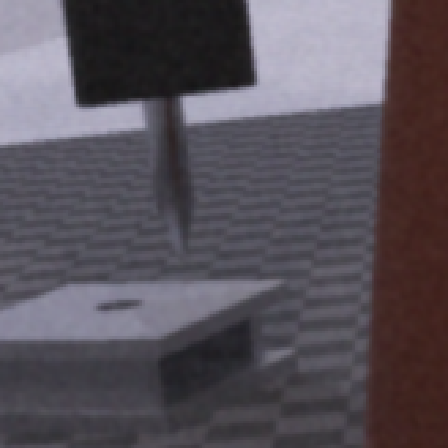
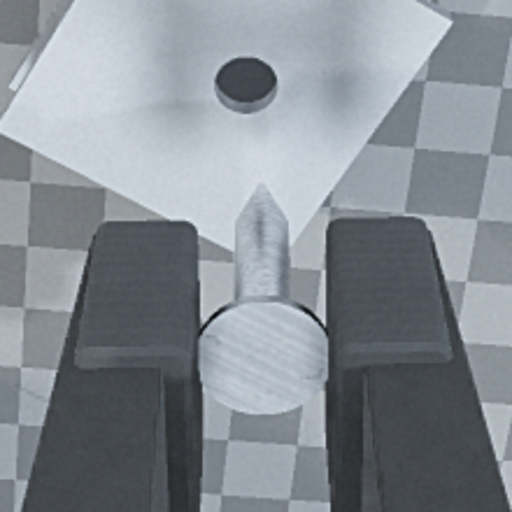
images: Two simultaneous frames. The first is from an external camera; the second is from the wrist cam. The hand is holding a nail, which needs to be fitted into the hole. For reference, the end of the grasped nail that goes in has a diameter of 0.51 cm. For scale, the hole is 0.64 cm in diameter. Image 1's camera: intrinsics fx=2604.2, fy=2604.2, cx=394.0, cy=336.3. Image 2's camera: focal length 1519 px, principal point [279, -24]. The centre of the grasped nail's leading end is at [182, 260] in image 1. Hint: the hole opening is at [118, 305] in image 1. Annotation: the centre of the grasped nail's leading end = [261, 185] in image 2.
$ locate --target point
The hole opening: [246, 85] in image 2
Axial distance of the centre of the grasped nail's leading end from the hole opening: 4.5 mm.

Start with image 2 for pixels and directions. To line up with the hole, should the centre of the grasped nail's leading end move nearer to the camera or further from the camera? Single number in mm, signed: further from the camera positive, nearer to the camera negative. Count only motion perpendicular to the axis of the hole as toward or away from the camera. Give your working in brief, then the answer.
Image 2: tip at [261, 185], hole at [246, 85]
Image 1: tip at [182, 260], hole at [118, 305]
Let g be the gap along the axis, d the offset away from image 2's camera, and s the offset to the right in image 2
s ≈ 1.5 mm
In image 2 it looks 9.9 mm out along the axis: 0.45 g + 0.89 d - 0.01 s = 9.9
In image 1 it looks 4.6 mm out along the axis: 0.98 g - 0.01 d + 0.18 s = 4.6
Solving: g = 4.5 mm, d = 8.9 mm
So: -8.9
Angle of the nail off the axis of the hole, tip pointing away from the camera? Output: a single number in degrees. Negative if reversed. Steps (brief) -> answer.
If it were straight, the nail would be seen about 31° from end-on
It's seen about 31° from end-on
Its tail end leans 31 - 31 = 0°
So: 0
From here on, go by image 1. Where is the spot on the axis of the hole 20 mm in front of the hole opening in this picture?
[97, 151]
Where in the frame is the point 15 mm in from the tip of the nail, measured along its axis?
[167, 145]
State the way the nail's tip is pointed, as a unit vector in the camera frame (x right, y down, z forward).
[0.11, 0.97, 0.20]
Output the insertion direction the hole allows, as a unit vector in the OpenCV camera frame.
[0.11, 0.97, 0.20]
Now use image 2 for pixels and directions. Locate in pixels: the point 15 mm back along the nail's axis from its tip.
[262, 271]
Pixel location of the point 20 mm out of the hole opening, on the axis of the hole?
[245, 189]
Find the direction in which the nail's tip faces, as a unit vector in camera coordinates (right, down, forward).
[-0.02, -0.39, 0.92]
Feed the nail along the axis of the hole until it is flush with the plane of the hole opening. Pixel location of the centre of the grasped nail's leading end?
[261, 163]
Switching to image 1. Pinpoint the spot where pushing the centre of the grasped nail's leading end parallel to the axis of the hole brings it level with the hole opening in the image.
[187, 294]
